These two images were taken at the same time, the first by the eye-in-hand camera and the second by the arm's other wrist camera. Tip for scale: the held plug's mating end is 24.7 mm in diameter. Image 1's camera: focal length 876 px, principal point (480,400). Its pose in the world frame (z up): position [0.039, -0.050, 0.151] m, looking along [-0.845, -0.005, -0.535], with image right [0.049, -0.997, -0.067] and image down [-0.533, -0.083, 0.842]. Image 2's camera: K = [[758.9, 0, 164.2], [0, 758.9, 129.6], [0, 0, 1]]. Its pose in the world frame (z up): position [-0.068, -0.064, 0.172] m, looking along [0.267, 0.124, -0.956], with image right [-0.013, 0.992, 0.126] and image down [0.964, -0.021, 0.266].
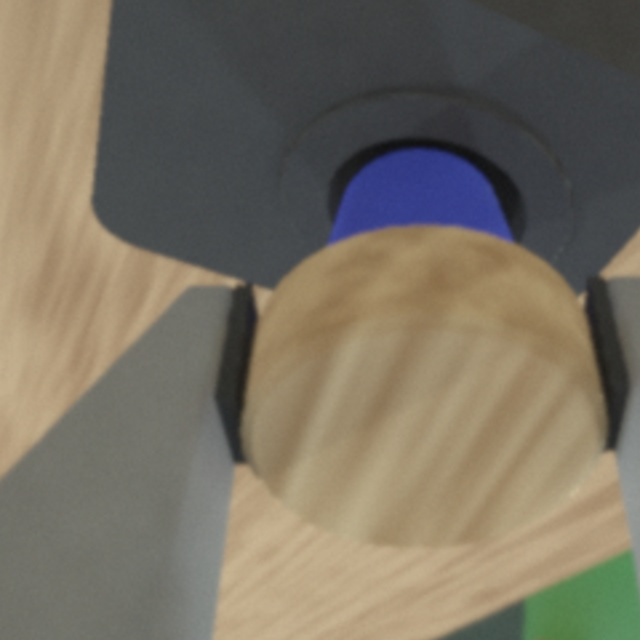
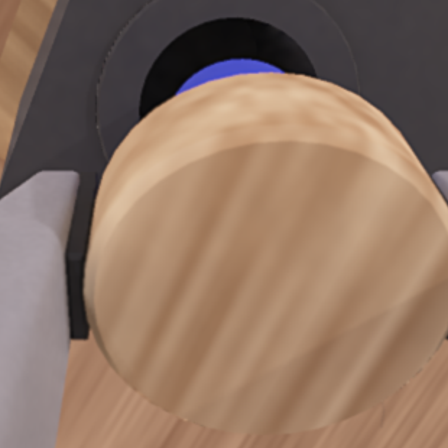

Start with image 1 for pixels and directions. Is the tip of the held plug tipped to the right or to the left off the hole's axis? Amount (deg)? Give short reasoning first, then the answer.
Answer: Tip at (420,218)
30 mm back along its center line: (425,397)
If it were straight, that would be at (390,426)
The difference has a component of 30.1 px to the right
At about 9.74 px/mm, that's 30.1 / 9.74 = 3.1 mm
Its rear end leans asin(3.1 / 30) = 6° that way, so its tip points to the left
Answer: 6 degrees left

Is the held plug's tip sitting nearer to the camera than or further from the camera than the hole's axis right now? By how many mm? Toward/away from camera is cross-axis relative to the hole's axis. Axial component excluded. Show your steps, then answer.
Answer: Image 1: tip at (420,218), hole at (426,216)
Image 2: tip at (238,127), hole at (231,110)
Let g be the gap along the axis, d the offset away from image 1's camera, and s the offset to the right in image 1
s ≈ -0.8 mm
In image 1 it looks 0.4 mm out along the axis: 0.72 g + 0.69 d = 0.4
In image 2 it looks 2.3 mm out along the axis: 0.32 g - 0.64 d - 0.7 s = 2.3
Solving: g = 2.1 mm, d = -1.7 mm
Answer: 1.7 mm nearer

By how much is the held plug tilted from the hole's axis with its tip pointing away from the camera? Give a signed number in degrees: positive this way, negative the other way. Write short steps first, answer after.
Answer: If it were straight, the held plug would be seen about 46° from end-on
It's seen about 36° from end-on
Its rear end leans 46 - 36 = 10° nearer to the camera, so its tip points further from the camera
Answer: 10
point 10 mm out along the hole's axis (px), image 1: (418,276)
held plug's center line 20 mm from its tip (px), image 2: (254,203)
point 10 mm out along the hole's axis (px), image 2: (248,129)
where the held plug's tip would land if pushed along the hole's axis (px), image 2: (234,122)
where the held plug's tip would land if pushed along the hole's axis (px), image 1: (422,205)
